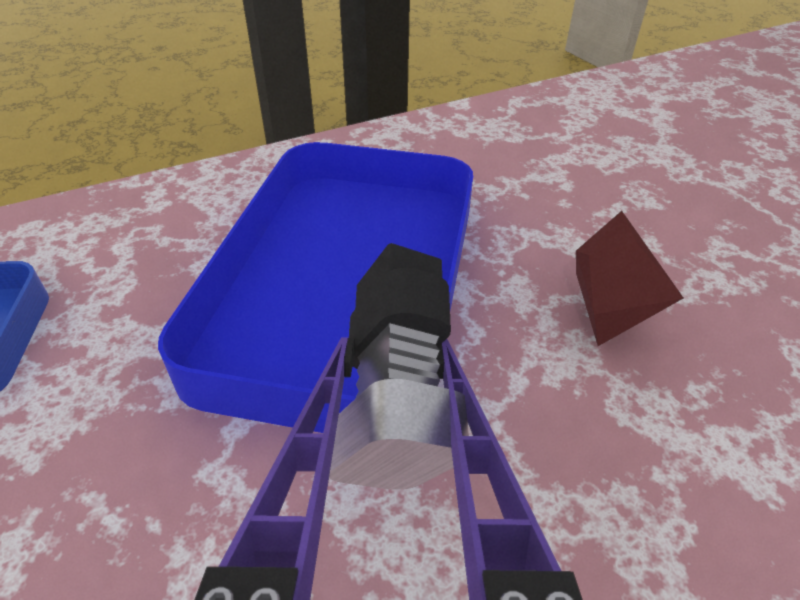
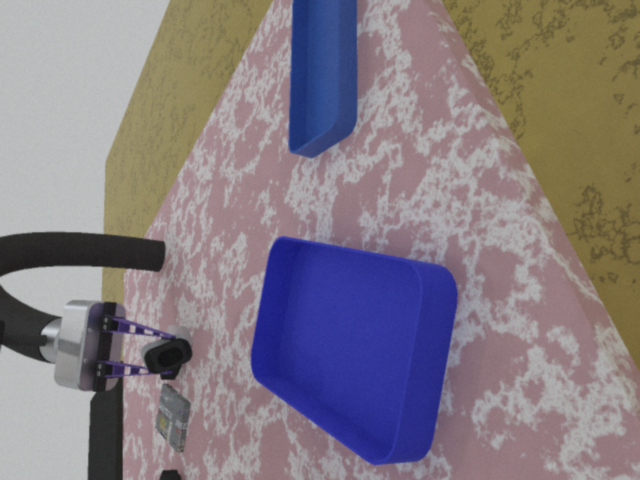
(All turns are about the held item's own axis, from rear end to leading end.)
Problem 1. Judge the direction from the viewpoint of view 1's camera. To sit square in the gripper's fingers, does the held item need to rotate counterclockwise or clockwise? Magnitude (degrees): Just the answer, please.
25.6° counterclockwise
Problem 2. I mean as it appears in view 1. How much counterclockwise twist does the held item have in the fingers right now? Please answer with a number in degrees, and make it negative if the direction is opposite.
-25.6
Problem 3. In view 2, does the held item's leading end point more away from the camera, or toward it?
Toward
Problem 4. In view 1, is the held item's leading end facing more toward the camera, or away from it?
Away
